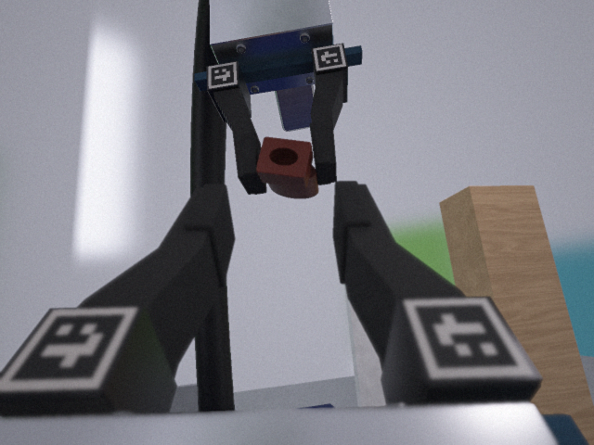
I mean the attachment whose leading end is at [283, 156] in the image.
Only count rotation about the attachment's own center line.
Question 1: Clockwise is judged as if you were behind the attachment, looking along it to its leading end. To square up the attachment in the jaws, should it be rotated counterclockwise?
No
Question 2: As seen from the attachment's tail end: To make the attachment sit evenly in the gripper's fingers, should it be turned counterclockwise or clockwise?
Clockwise
